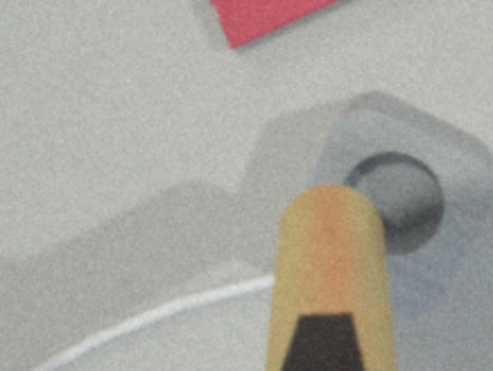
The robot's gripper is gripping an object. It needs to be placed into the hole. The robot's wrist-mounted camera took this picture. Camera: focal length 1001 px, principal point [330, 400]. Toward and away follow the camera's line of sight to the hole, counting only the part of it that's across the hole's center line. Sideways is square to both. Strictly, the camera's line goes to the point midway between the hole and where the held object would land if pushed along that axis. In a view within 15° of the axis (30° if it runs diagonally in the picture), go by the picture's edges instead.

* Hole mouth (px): [391, 205]

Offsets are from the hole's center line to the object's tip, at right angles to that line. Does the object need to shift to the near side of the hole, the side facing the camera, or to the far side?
near

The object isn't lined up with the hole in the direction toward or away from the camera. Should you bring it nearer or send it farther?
Nearer
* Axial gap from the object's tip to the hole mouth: 18.9 mm
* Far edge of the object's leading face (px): [316, 265]
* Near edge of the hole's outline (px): [411, 155]
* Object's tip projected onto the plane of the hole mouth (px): [342, 205]

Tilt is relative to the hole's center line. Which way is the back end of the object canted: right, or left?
It's canted right.
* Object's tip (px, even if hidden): [330, 229]

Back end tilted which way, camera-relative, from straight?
Away from the camera.

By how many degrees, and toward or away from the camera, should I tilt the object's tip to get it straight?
5 degrees, away from the camera.
